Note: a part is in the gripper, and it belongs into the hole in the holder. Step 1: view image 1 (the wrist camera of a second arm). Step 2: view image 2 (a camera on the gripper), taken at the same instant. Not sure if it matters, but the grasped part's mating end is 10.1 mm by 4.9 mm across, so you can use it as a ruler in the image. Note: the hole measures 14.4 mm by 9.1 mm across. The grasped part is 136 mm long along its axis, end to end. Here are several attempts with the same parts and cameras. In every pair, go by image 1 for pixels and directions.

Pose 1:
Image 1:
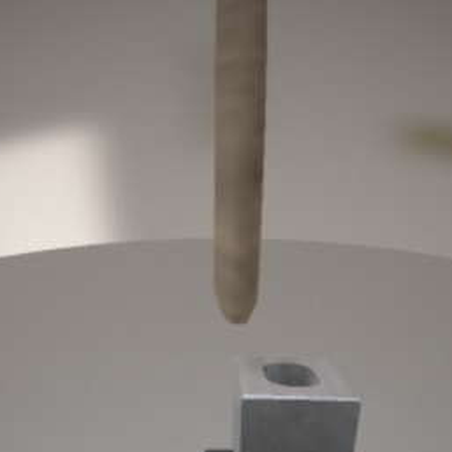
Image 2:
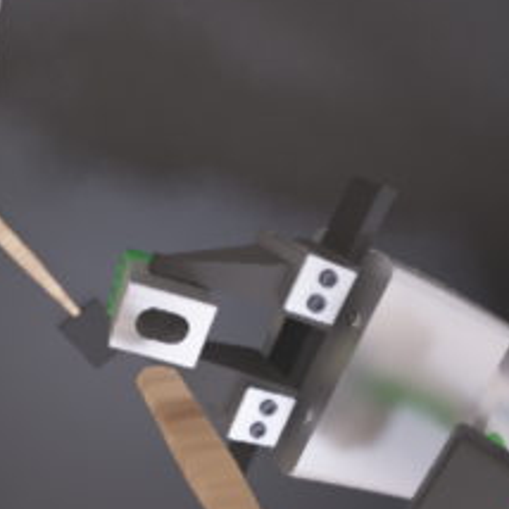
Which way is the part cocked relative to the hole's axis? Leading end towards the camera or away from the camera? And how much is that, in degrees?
away, 11 degrees

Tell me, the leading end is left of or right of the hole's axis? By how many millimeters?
left, 10 mm

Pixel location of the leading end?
(234, 317)

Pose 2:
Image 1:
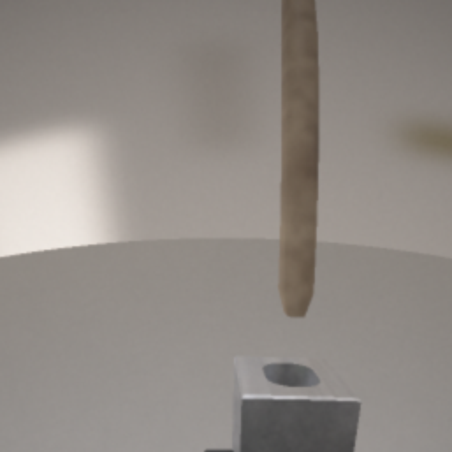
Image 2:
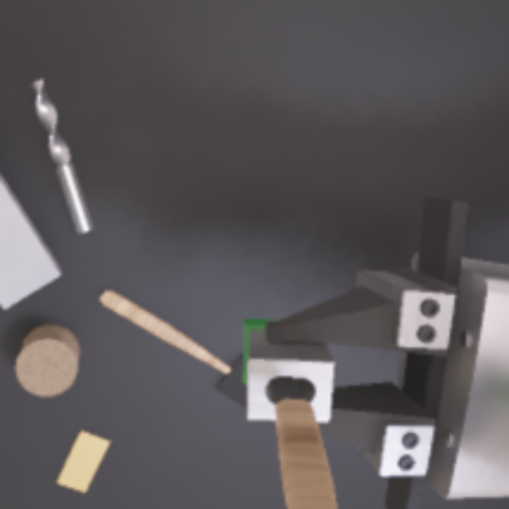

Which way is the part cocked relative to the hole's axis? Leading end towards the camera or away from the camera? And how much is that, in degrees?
0 degrees

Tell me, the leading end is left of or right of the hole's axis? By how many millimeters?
0 mm

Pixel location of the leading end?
(294, 314)

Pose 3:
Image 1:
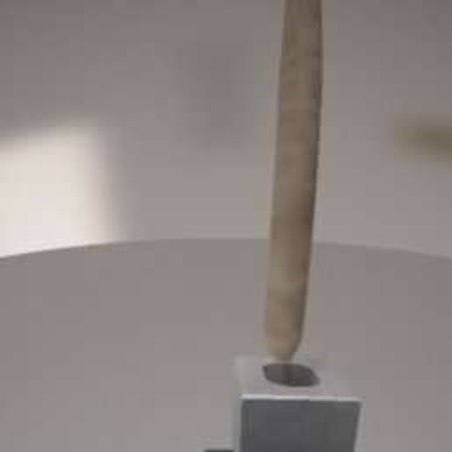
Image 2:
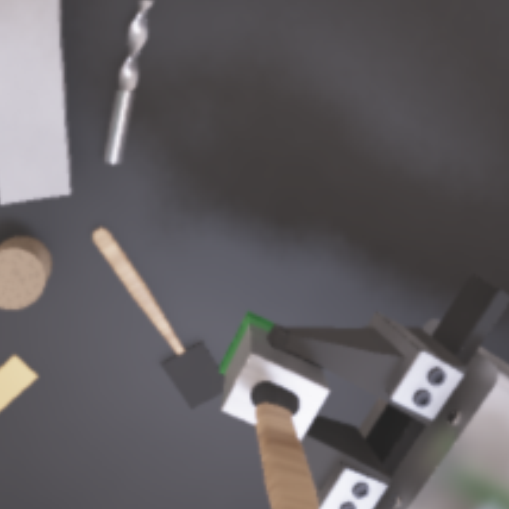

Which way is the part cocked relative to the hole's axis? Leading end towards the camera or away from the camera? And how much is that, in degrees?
away, 2 degrees

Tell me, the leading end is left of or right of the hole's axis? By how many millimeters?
left, 2 mm

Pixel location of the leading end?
(280, 356)

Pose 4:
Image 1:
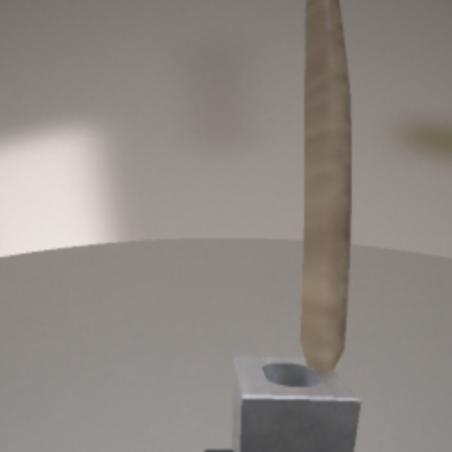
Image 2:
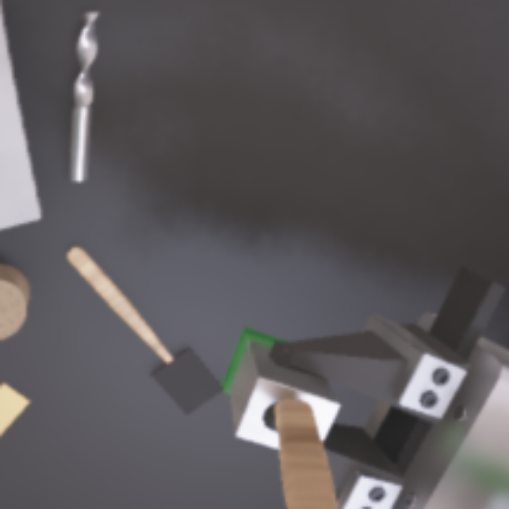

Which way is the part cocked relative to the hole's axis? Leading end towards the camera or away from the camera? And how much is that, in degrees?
towards, 4 degrees

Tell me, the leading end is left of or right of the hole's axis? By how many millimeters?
right, 5 mm

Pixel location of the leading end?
(320, 368)
